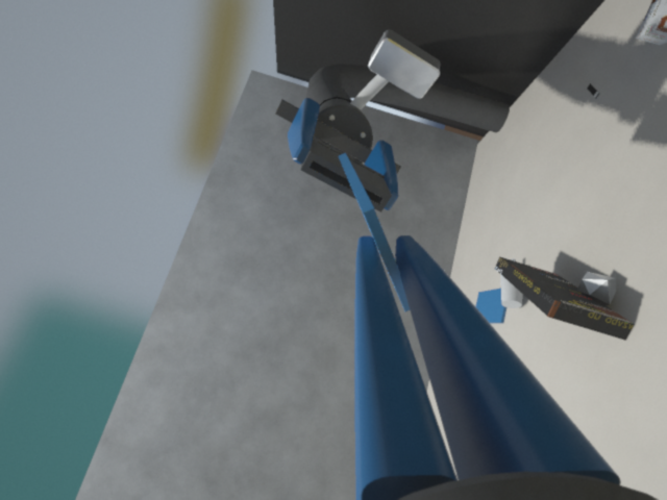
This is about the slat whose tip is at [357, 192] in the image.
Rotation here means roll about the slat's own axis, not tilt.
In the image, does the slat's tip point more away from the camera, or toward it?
away
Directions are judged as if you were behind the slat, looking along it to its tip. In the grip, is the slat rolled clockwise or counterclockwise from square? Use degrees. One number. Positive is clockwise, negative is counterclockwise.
-22.9
